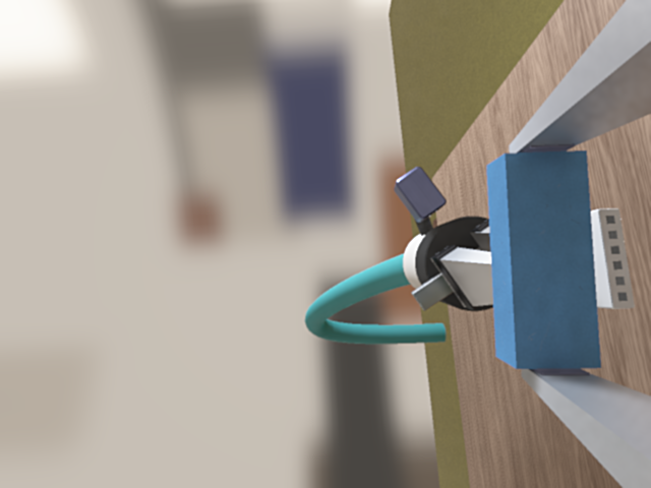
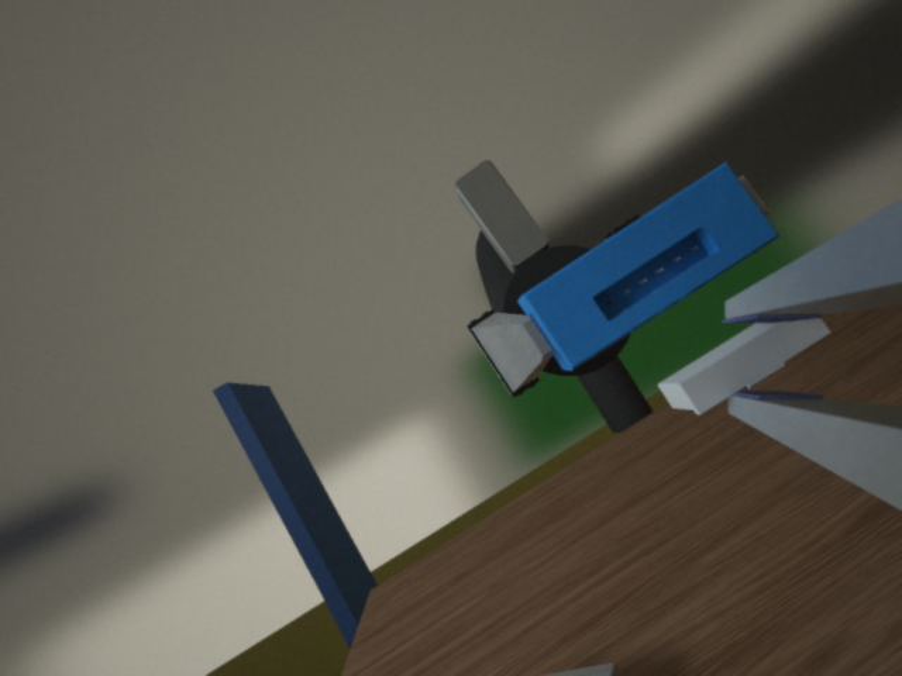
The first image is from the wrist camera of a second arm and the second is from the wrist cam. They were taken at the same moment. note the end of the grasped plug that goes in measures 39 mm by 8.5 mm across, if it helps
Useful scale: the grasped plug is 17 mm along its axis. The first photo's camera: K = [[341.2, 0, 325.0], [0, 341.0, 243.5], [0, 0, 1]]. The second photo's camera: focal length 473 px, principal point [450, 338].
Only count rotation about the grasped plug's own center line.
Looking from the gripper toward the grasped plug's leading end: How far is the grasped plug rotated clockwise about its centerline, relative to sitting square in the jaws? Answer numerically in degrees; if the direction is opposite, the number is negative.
-31
